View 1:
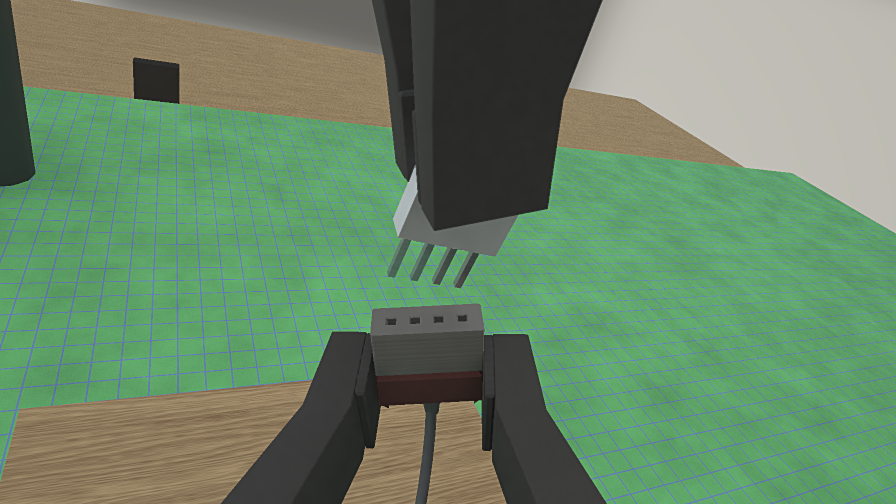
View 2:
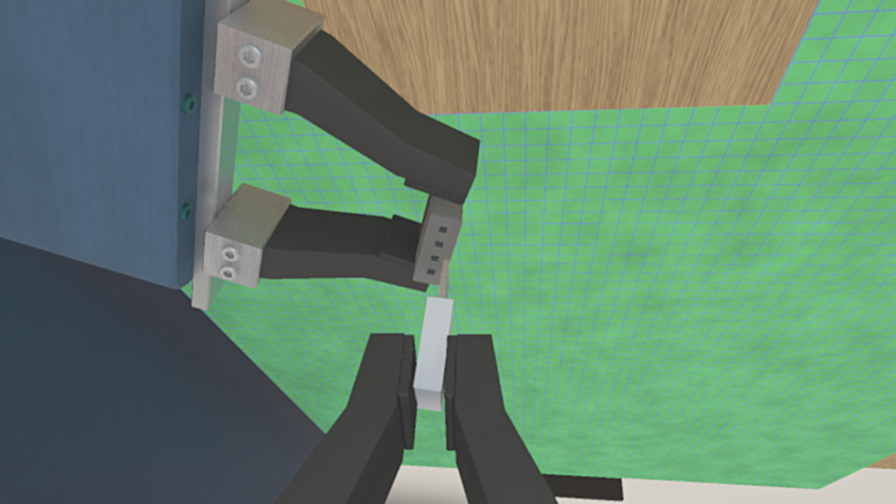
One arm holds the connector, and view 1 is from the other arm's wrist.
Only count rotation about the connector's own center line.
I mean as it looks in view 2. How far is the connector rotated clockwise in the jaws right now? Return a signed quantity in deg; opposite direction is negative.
2

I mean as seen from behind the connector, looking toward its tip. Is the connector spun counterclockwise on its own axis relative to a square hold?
No
